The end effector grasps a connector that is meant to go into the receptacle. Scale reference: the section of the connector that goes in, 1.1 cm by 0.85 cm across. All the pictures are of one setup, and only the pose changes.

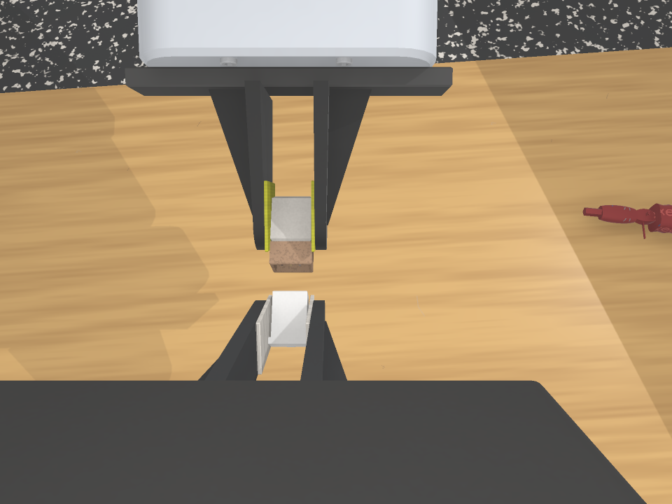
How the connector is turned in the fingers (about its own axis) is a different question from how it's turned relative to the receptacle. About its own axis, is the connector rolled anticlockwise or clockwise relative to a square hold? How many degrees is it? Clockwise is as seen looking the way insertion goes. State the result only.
0°
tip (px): x=291, y=293
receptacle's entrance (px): x=291, y=268

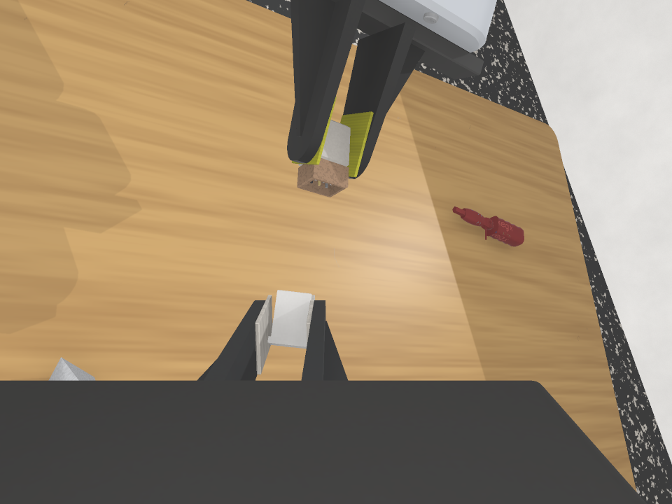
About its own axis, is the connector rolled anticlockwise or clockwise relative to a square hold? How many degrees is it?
clockwise, 5°
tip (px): x=294, y=293
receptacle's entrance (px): x=322, y=188

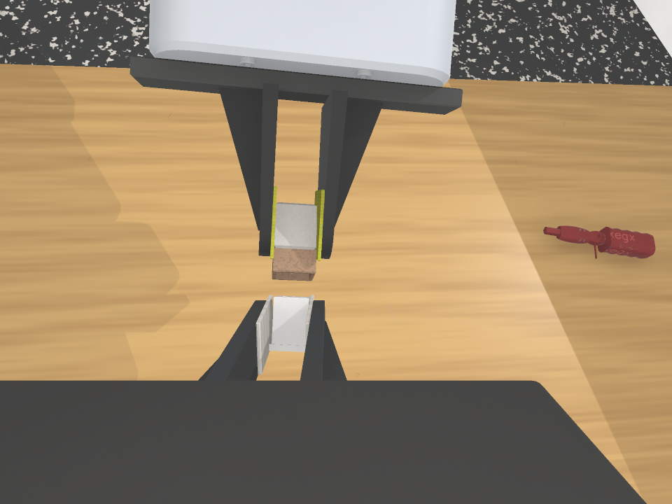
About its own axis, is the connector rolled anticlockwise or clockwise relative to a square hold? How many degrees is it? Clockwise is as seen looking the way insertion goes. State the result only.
0°
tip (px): x=292, y=296
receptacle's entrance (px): x=293, y=276

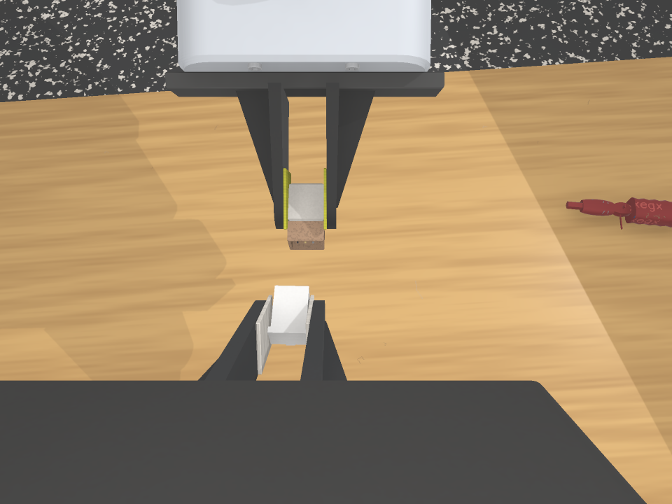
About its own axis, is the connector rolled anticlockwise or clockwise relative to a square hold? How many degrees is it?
0°
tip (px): x=292, y=291
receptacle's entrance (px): x=306, y=245

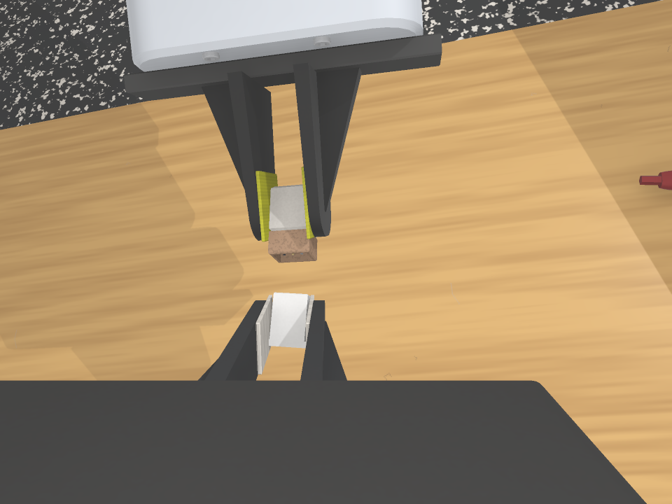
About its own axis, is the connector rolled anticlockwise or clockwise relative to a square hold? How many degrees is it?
anticlockwise, 6°
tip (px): x=293, y=294
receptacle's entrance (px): x=293, y=257

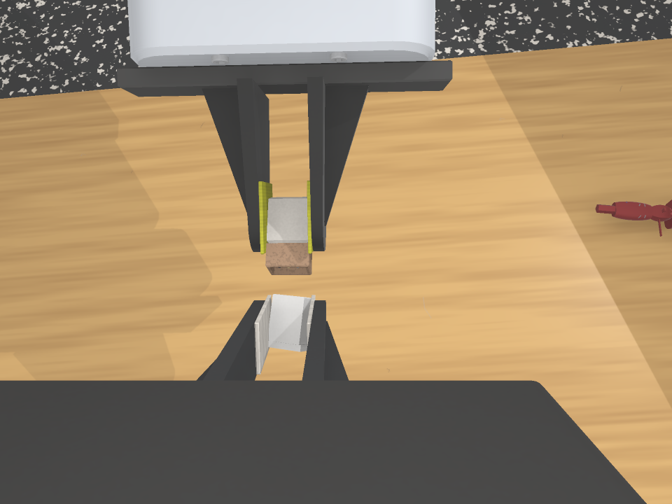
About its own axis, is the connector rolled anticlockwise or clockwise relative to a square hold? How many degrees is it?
anticlockwise, 20°
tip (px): x=294, y=296
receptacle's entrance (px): x=289, y=271

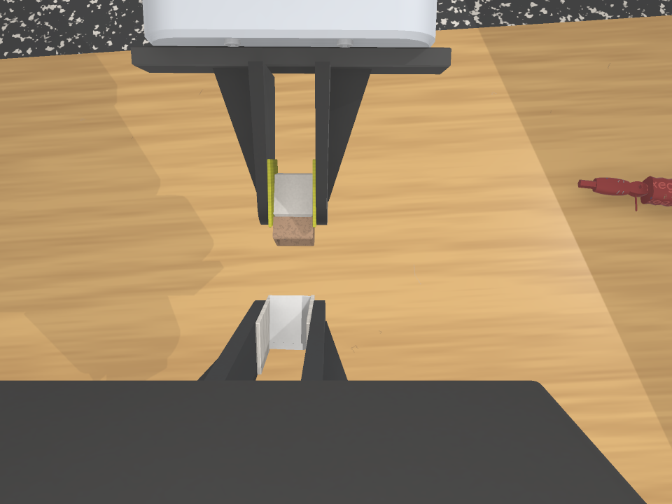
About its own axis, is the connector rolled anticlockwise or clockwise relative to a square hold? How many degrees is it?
anticlockwise, 18°
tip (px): x=291, y=295
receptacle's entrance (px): x=294, y=242
